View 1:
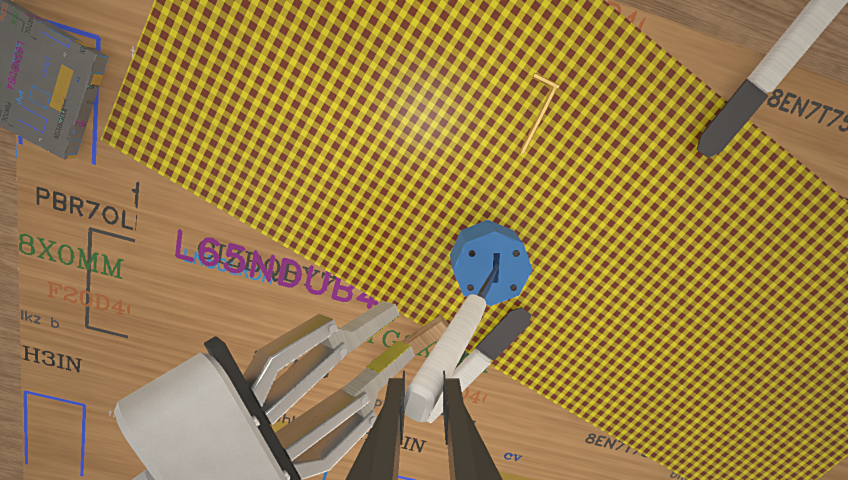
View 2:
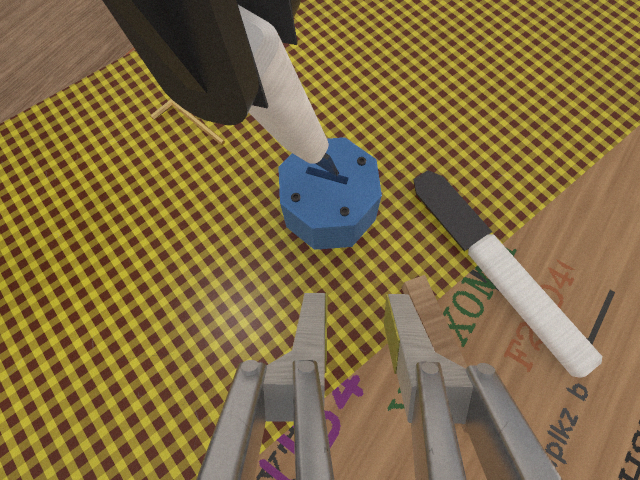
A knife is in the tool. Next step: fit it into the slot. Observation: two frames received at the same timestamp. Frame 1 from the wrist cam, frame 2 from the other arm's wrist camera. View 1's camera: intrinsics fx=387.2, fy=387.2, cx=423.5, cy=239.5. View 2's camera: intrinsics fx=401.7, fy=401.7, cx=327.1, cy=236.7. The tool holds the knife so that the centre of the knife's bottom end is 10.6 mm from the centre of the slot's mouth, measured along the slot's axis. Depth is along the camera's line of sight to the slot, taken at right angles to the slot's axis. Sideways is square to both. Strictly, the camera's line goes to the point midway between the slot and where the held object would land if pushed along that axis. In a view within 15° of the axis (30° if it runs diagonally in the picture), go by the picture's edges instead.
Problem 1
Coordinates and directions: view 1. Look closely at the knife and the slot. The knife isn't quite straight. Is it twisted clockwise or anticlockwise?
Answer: clockwise

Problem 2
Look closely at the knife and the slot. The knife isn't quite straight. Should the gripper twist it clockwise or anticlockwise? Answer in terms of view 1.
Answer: anticlockwise

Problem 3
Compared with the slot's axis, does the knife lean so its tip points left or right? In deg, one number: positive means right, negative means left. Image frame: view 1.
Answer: 21

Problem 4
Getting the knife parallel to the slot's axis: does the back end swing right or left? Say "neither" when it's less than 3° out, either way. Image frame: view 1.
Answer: Right

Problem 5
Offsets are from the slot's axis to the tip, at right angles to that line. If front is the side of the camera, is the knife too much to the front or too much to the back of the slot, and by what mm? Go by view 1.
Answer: Too much to the front, 2.2 mm.

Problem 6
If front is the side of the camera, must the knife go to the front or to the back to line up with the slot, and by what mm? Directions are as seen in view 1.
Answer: To the back, 2.2 mm.

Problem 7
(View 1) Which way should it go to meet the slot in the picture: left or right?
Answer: Right

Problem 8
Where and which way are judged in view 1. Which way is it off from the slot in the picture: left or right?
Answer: Left

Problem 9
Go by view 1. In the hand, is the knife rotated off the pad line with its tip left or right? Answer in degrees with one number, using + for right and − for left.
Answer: 23

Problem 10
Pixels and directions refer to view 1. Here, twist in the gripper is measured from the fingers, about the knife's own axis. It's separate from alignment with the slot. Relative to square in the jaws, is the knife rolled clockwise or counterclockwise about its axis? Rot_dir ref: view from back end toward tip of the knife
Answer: Clockwise
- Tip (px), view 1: (495, 272)
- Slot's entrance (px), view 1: (495, 268)
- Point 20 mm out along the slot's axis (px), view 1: (501, 280)
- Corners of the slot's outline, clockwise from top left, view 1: (493, 252), (500, 252), (498, 282), (491, 282)
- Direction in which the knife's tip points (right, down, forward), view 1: [0.38, -0.30, 0.87]
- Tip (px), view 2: (322, 167)
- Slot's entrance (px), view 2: (327, 175)
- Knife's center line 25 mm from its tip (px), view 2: (315, 156)
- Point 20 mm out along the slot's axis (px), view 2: (326, 152)
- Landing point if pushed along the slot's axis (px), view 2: (322, 178)
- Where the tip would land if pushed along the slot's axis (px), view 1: (492, 266)

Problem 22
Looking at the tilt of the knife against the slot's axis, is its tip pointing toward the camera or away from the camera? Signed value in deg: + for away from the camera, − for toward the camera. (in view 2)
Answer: 22

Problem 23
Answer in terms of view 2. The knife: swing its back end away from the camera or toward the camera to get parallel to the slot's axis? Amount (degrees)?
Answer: 22° away

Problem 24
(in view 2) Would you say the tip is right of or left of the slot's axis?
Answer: Left

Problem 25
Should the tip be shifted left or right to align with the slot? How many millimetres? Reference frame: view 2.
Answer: 2.0 mm right

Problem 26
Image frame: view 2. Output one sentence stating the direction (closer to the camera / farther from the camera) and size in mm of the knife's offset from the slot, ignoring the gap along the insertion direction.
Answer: The knife is 1.6 mm closer to the camera.
